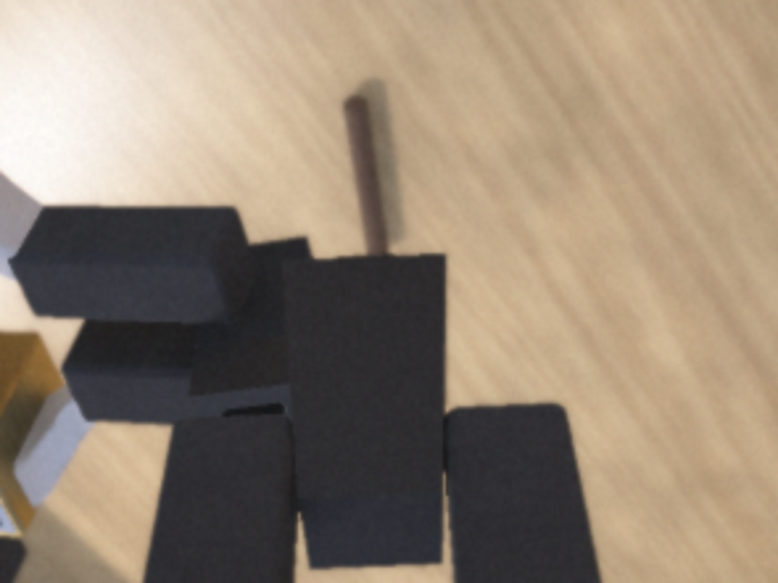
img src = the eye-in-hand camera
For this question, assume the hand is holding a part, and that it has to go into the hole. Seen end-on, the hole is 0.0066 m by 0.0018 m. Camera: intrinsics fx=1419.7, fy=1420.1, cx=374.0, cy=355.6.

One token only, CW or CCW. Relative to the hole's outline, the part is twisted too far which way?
CW
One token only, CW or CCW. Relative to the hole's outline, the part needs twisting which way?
CCW
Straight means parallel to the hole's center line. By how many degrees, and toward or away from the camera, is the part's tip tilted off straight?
6 degrees, toward the camera.
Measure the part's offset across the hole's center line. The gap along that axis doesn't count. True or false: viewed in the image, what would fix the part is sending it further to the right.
False
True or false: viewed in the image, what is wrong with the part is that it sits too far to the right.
True
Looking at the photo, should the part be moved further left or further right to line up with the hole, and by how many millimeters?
Further left, 11 mm
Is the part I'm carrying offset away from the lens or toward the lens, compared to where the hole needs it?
It's offset toward the lens.
